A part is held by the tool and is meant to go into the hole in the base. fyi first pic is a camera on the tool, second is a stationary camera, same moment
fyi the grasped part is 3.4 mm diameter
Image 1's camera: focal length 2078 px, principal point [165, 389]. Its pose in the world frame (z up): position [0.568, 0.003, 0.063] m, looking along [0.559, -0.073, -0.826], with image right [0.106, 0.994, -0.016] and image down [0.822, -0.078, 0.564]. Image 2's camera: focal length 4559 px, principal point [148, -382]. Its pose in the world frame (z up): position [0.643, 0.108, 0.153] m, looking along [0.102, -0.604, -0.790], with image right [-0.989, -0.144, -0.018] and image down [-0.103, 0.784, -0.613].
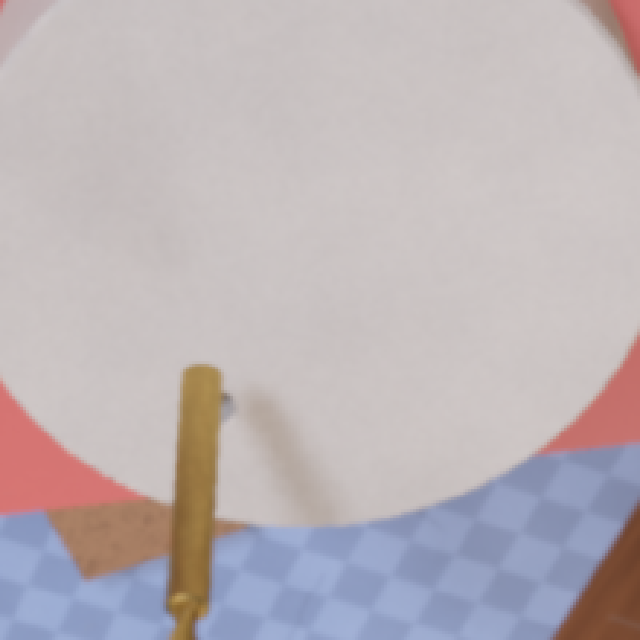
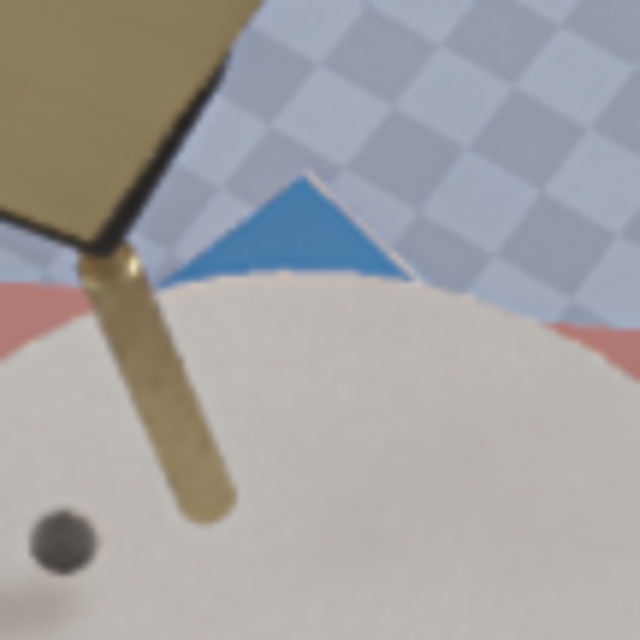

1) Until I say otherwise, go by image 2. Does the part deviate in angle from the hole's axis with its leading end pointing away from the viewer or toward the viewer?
Toward
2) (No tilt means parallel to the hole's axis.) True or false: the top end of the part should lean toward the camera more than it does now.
True
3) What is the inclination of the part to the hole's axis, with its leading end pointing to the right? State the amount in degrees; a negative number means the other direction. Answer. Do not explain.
12
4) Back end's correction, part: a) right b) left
a
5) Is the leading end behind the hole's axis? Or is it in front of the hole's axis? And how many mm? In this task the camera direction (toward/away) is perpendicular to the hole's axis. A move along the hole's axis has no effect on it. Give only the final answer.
1.6 mm in front
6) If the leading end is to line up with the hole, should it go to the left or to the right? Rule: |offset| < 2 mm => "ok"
Left
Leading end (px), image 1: [202, 374]
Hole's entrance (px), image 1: [211, 409]
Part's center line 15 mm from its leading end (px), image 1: [193, 520]
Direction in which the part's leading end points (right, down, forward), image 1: [0.06, -0.74, 0.67]
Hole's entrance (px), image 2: [62, 540]
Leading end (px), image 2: [208, 502]
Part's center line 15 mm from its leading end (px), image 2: [144, 351]
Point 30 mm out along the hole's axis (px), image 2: [43, 279]
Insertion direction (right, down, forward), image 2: [0.02, 0.61, 0.79]
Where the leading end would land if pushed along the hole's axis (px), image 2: [209, 559]
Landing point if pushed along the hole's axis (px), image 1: [202, 327]
